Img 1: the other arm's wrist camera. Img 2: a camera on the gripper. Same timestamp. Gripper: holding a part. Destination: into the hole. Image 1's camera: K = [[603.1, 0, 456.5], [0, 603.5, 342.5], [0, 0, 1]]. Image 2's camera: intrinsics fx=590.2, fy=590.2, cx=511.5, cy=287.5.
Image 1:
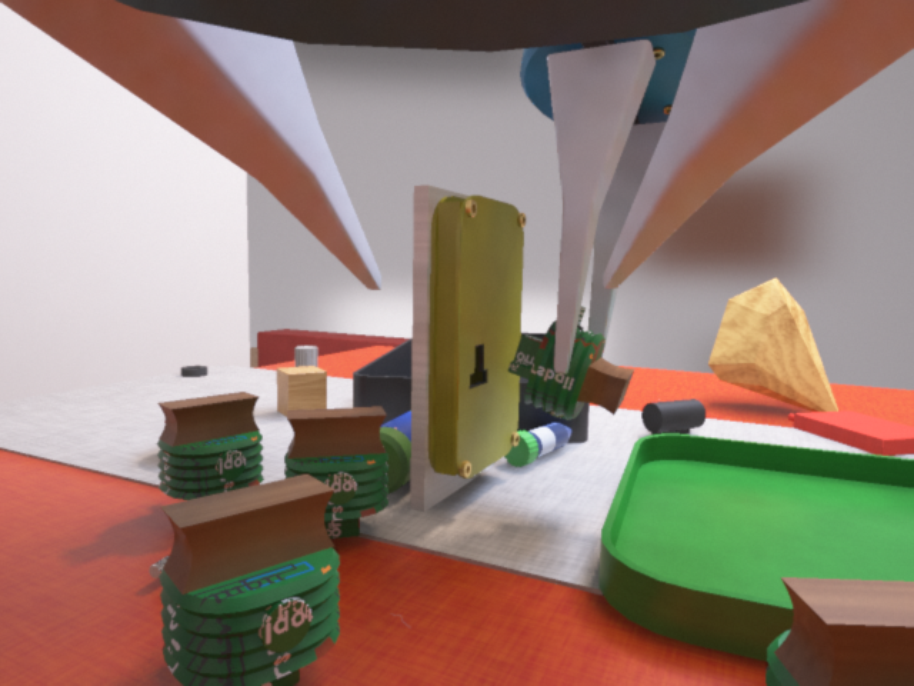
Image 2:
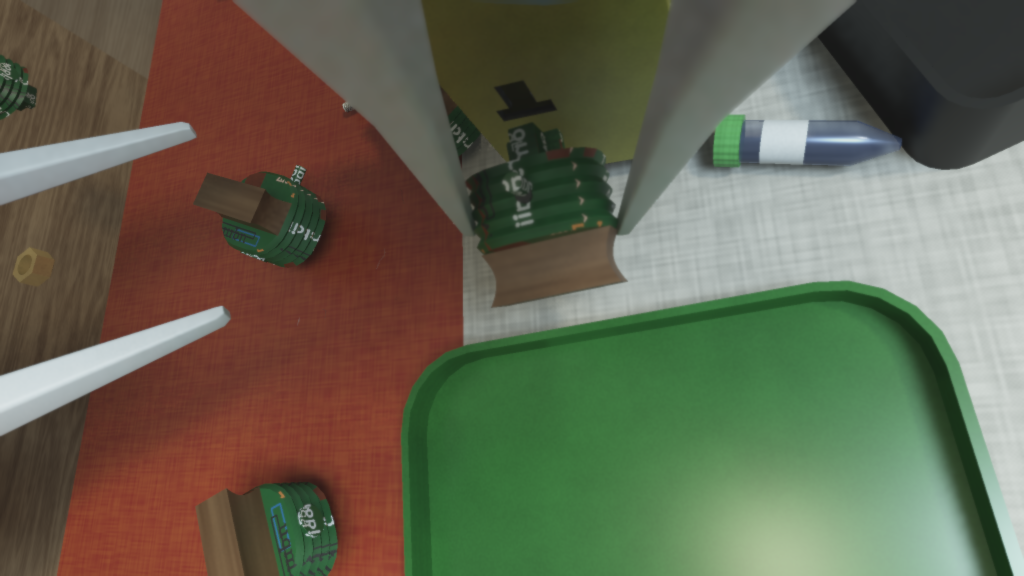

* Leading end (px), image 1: (518, 351)
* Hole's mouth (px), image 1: (479, 365)
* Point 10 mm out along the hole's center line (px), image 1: (504, 367)
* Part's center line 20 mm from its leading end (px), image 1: (570, 370)
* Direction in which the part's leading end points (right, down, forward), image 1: [-0.89, -0.33, 0.32]
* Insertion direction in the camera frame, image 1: [-0.88, -0.07, 0.46]
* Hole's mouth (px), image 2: (519, 100)
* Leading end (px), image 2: (528, 132)
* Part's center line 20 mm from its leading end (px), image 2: (544, 213)
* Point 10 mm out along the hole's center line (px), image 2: (519, 135)
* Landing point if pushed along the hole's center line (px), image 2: (528, 84)
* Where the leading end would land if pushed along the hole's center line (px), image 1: (484, 349)

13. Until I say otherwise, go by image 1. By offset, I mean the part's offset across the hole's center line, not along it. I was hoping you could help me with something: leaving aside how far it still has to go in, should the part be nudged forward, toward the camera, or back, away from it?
forward

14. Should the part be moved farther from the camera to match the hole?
No

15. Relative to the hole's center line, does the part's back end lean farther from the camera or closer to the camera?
Farther

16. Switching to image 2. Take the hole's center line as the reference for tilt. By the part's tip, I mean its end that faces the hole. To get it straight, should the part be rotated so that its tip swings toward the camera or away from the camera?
Away from the camera

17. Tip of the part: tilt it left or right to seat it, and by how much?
Right by 12°

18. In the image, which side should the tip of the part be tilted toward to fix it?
Right
